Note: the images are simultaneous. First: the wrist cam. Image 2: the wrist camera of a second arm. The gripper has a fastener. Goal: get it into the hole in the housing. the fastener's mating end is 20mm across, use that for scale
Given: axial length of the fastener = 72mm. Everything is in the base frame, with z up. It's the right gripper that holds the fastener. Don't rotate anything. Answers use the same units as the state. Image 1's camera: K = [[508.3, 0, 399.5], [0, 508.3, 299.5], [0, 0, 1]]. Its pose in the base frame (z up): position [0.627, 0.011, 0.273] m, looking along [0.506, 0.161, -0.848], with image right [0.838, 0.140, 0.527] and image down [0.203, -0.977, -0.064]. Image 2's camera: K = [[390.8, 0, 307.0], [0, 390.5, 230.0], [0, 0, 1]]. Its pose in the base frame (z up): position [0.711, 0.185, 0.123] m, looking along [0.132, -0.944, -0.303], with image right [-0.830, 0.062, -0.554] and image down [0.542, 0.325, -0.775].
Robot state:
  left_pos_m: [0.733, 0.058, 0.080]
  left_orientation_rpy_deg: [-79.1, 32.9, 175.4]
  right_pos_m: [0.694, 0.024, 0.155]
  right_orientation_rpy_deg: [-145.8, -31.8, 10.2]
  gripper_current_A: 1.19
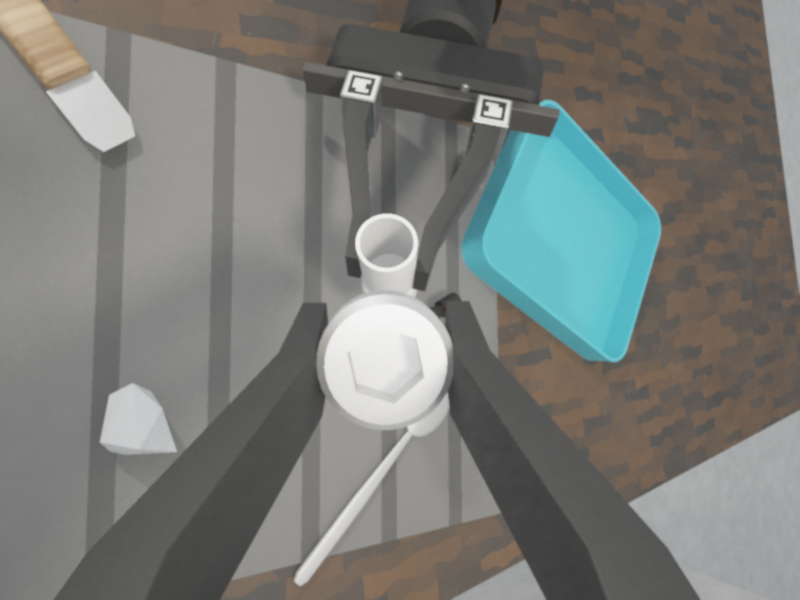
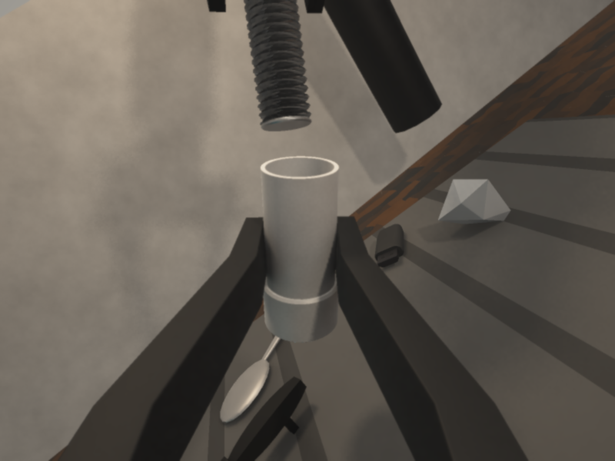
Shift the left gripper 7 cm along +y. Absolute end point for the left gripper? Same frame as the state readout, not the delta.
[0.733, 0.128, 0.080]

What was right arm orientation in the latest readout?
[-145.8, -31.8, 10.2]

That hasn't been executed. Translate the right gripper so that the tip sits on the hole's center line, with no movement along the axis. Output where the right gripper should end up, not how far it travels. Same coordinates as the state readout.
[0.693, 0.056, 0.150]
